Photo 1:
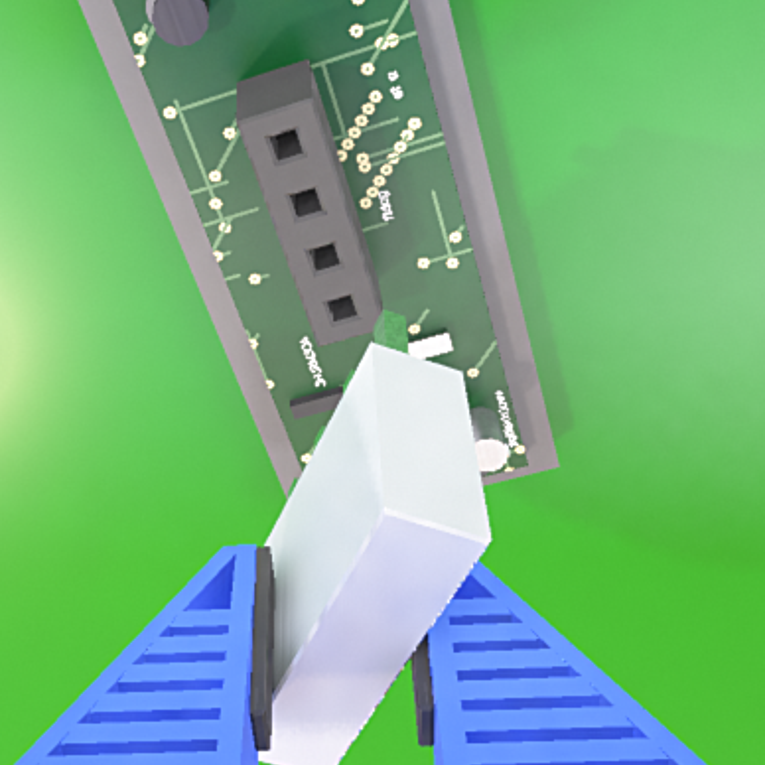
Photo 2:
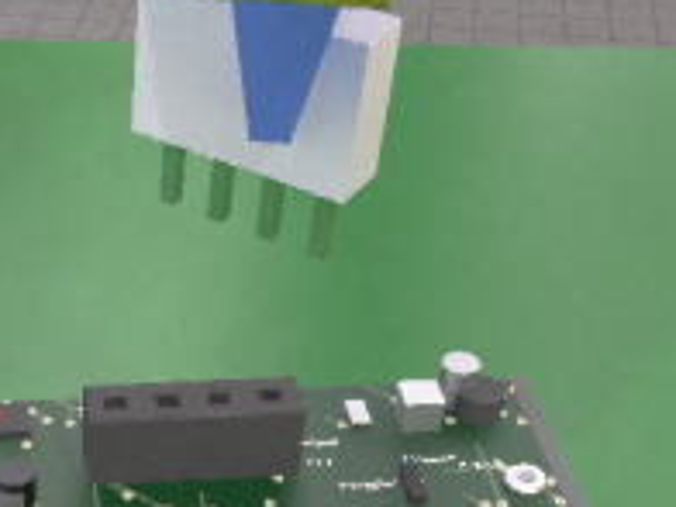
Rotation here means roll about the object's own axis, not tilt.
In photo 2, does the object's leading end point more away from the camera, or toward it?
Away

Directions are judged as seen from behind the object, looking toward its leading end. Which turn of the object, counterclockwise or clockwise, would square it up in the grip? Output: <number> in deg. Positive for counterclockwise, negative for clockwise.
26

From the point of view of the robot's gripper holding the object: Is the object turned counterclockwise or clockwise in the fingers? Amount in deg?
26 degrees clockwise
